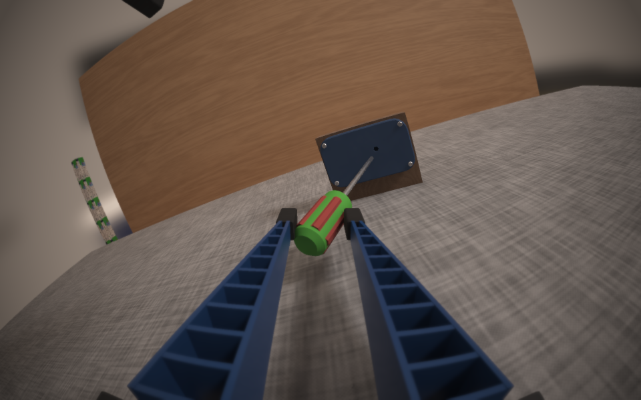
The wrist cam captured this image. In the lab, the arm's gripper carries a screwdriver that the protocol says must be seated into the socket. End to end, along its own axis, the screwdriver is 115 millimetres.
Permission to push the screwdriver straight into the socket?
No. Tilt the screwdriver's back end 16° to the right and 11° toward the top of the picture, pivoting on its tip. Twist it 19° anticlockwise, as seen from its back end. Move the screwdriver 0.32 cm to the right and 0.74 cm toward the top of the picture. Then guide it straight in.
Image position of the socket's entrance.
(376, 149)
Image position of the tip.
(371, 157)
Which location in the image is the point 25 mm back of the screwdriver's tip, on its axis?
(362, 170)
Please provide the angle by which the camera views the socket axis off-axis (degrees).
11
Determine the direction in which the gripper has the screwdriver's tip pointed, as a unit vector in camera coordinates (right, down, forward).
[0.44, -0.51, 0.74]
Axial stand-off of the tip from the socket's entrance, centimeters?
Hard to tell from nearly end-on: about 0.00 to 2.10 cm. A look from the side would help.
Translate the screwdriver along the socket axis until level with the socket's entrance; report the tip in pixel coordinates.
(371, 157)
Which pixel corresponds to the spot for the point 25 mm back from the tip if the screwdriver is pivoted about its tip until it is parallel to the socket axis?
(371, 165)
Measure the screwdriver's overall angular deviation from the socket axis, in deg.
19
